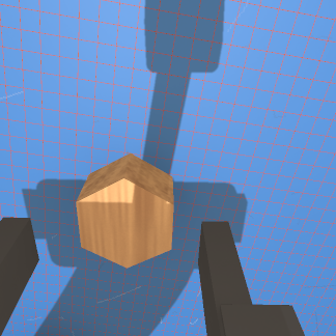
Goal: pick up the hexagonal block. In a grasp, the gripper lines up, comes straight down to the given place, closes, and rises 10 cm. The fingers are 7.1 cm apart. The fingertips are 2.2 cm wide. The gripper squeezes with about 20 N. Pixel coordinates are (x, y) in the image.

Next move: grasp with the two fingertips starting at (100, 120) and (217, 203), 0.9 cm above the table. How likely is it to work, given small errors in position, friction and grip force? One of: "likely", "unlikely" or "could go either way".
could go either way
